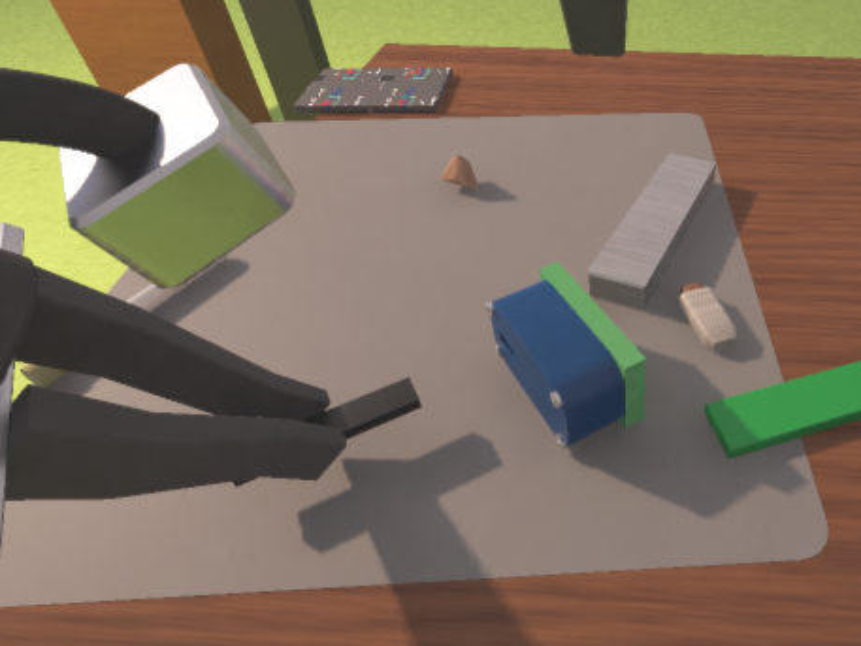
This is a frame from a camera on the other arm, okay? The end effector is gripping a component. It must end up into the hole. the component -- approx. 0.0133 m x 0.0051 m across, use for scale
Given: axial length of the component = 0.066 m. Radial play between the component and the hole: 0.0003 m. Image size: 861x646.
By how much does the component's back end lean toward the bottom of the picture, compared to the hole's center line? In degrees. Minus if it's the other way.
-2
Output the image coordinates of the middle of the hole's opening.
[507, 345]
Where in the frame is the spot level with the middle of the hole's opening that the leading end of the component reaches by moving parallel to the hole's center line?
[509, 349]
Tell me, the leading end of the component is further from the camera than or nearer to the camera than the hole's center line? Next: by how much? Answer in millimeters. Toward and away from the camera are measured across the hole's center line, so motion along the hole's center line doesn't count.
Hard to tell from this view: somewhere between 15 mm nearer and 1 mm further. A closer look or another angle would help.
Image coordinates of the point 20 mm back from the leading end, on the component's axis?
[363, 413]
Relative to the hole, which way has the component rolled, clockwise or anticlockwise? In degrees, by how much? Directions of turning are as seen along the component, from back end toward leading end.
0°
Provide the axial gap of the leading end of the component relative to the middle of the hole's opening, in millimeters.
41
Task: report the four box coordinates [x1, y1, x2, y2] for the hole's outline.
[499, 331, 515, 360]
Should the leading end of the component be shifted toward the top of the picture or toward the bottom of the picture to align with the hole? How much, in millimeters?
2 mm up
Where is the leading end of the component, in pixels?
[415, 391]
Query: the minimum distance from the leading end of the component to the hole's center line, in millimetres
2
